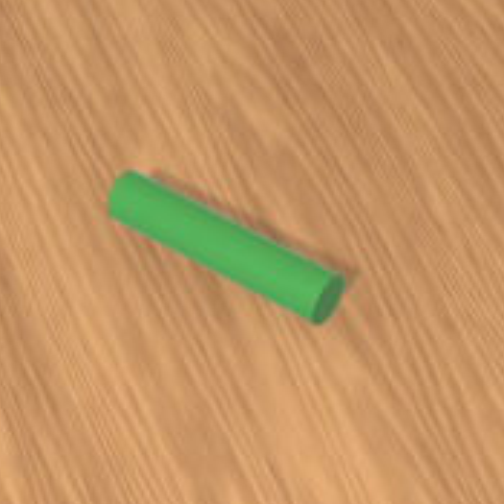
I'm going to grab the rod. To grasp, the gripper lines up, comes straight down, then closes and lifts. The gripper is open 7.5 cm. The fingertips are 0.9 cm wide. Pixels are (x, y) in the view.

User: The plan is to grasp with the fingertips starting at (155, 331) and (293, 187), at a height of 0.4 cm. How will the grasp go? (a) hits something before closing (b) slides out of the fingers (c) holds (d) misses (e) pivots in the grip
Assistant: c
